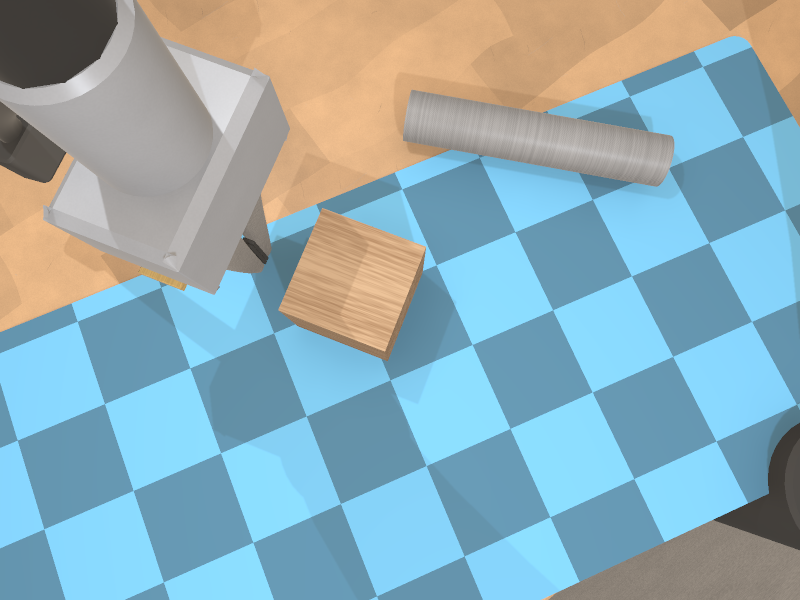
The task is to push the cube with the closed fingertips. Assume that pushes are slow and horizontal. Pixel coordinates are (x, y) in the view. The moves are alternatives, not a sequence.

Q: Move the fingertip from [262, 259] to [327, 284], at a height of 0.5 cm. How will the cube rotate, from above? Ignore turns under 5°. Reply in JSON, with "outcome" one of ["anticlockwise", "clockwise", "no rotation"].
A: {"outcome": "no rotation"}

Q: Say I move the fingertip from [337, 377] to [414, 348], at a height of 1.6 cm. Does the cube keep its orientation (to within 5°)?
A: No.

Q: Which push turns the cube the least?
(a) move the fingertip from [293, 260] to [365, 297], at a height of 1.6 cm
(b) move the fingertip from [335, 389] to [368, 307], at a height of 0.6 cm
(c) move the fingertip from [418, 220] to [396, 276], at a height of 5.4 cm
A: (a)

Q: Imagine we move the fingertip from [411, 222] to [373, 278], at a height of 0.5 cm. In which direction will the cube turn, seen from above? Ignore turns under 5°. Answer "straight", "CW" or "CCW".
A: straight

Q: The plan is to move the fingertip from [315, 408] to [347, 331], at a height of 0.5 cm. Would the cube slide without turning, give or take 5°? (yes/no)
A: yes

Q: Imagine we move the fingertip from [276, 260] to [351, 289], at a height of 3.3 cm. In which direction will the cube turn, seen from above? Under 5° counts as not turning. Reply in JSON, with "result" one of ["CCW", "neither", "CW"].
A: {"result": "neither"}
